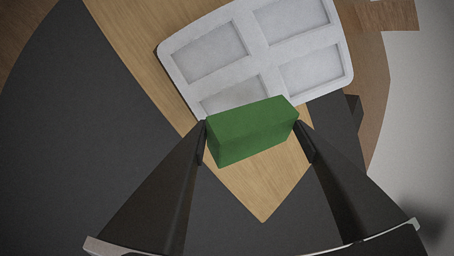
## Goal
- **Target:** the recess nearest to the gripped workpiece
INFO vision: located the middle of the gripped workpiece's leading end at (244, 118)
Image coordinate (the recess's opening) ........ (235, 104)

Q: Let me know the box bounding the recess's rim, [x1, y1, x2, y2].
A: [198, 75, 272, 129]

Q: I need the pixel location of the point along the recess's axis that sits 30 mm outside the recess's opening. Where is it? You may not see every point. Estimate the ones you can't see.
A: (233, 121)

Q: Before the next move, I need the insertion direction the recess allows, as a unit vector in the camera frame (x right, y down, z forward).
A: [0.07, -0.53, 0.85]

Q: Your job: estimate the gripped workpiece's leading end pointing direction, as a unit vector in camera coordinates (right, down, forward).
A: [-0.44, -0.72, 0.54]

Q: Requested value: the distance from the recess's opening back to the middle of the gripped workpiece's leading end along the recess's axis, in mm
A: 37.1 mm

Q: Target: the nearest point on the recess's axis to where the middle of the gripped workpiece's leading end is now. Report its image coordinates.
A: (233, 126)

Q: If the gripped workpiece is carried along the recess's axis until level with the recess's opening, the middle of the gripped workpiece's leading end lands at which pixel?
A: (243, 98)

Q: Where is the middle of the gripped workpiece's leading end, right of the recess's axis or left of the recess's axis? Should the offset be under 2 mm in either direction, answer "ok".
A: Right

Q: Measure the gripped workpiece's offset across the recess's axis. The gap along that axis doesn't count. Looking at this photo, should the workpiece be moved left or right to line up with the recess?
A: It should be moved left.

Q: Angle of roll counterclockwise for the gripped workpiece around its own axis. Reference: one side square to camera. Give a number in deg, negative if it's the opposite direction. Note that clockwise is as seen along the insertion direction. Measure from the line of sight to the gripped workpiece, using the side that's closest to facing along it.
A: -29

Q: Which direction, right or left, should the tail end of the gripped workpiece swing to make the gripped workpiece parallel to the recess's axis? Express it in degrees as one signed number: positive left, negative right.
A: +29

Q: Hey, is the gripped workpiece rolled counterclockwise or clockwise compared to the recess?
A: Clockwise

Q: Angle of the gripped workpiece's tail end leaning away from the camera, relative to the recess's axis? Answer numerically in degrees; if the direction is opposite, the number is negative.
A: +22

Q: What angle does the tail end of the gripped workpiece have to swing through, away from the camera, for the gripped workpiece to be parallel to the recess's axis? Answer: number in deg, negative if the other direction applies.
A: -22

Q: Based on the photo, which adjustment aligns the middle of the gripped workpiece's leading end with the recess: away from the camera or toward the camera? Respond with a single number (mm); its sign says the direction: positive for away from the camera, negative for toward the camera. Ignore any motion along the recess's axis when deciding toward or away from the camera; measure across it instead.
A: +6.1
